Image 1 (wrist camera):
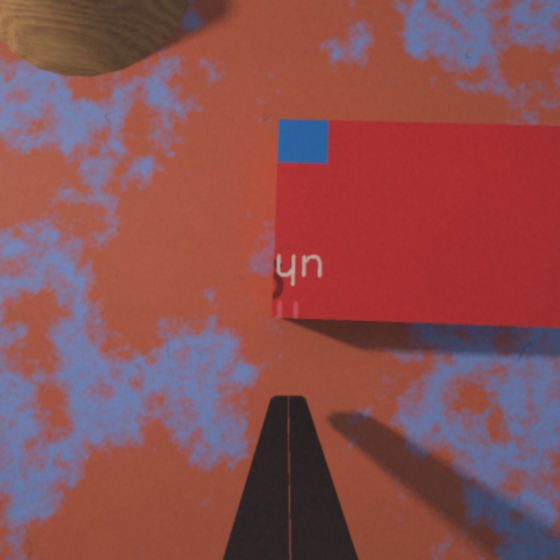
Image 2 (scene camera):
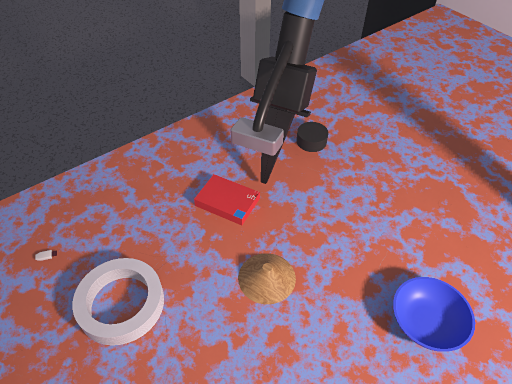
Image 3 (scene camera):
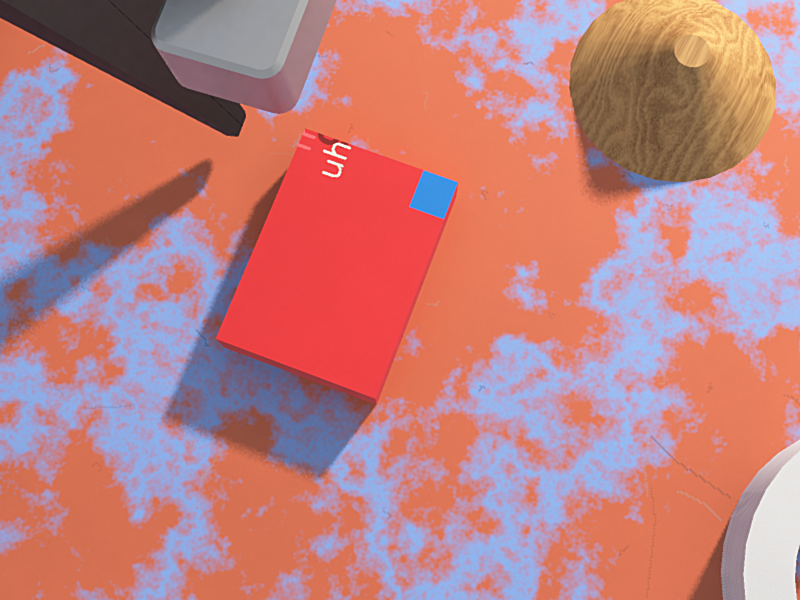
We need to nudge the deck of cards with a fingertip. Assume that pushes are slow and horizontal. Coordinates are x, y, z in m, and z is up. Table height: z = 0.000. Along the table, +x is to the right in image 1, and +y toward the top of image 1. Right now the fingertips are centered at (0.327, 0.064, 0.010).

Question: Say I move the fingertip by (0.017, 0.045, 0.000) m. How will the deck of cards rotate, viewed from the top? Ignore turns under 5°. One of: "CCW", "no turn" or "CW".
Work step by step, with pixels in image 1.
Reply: The push goes from (288, 400) to (344, 250).
In image 1, it goes mostly up.
The center of mass is at (408, 226).
The push's line passes left of the center of mass.
Pushing up, left of the center of mass, turns it clockwise.
Answer: CW

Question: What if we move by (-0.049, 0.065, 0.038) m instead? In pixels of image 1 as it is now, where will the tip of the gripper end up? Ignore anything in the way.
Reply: (45, 123)

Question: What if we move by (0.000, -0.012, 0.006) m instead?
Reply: (288, 449)

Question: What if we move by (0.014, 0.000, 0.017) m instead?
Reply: (346, 419)

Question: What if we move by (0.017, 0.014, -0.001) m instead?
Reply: (345, 352)
